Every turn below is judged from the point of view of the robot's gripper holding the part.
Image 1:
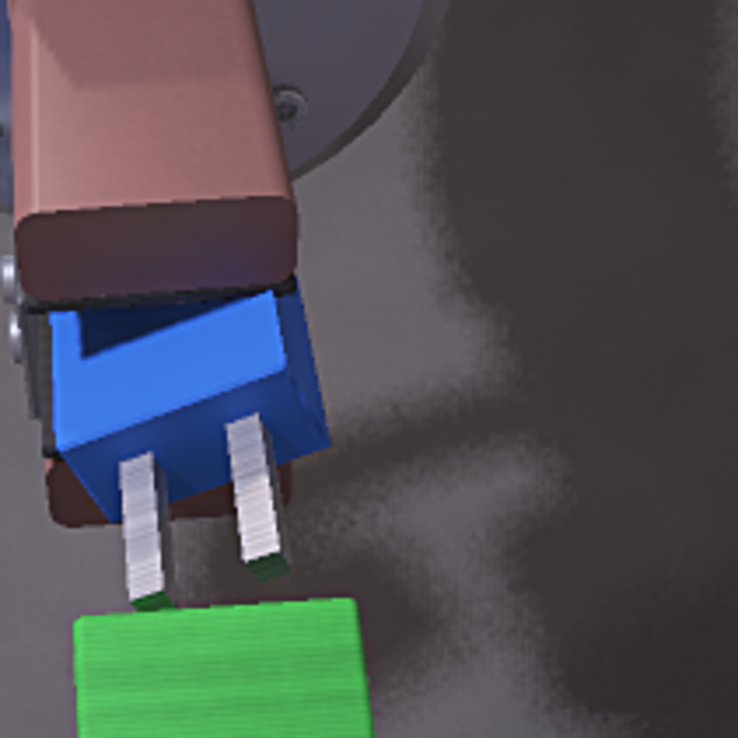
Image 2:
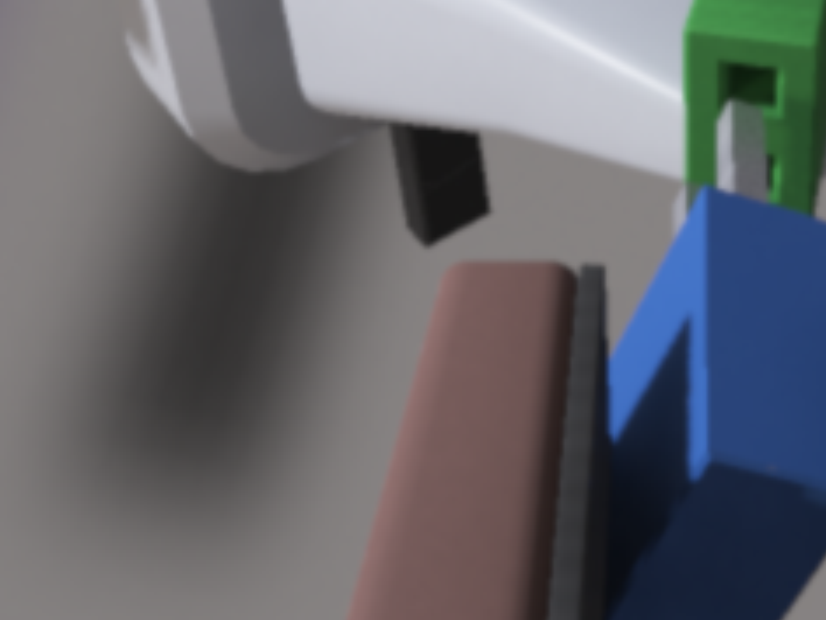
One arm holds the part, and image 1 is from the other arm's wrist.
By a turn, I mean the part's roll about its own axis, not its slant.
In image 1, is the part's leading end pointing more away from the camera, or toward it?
toward
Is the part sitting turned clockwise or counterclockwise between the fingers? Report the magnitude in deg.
clockwise, 22 degrees
